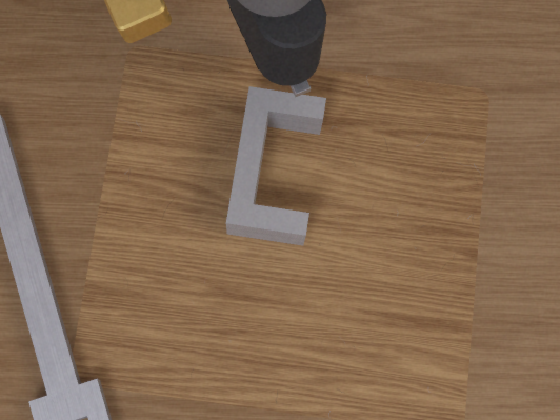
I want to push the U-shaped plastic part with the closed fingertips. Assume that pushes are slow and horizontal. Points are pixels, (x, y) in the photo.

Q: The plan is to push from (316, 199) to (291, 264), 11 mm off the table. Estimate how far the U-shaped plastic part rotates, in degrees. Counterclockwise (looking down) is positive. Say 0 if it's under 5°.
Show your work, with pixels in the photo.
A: In the photo, it goes mostly down.
The center of mass is at (266, 164).
The push's line passes right of the center of mass.
Pushing down, right of the center of mass, turns it clockwise.
Answer: -25
